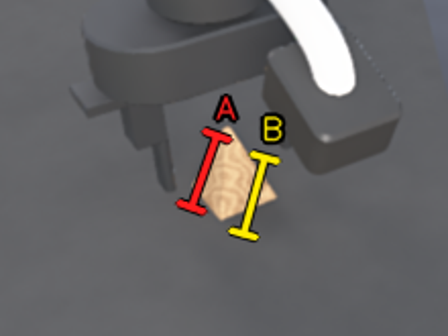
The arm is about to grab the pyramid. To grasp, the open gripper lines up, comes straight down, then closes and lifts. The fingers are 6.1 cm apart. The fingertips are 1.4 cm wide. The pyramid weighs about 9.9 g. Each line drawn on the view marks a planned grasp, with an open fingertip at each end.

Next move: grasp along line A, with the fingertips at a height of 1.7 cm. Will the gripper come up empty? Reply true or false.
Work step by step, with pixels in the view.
Open fingertips: (191, 207) and (217, 135)
Way in: clear.
The fingers overlap it by 1.5 cm from their tips.
They meet a corner or a slope.
That's too steep for friction to hold.
Answer: true
